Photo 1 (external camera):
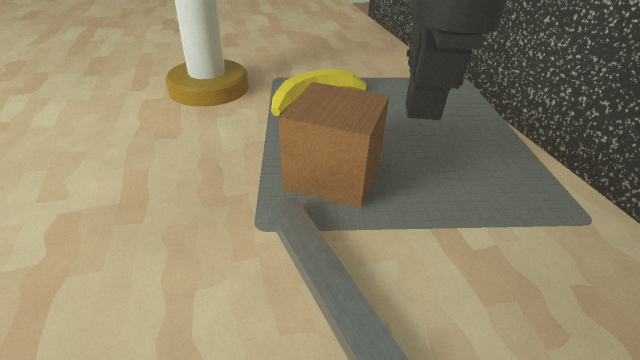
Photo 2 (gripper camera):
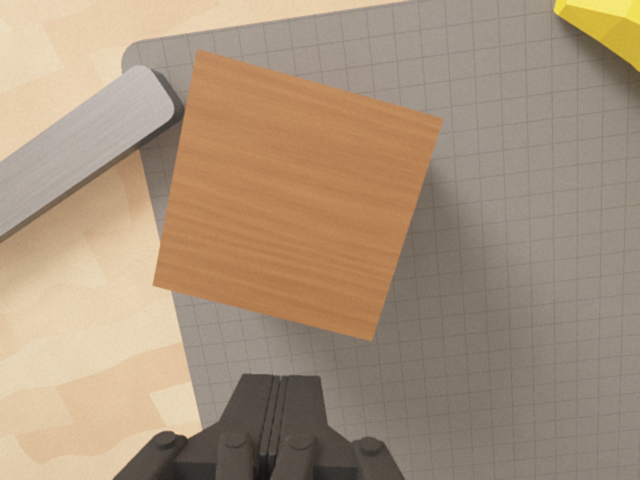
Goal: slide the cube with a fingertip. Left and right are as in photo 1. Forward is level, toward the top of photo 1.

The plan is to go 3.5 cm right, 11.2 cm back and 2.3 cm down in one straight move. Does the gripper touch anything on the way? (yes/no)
no
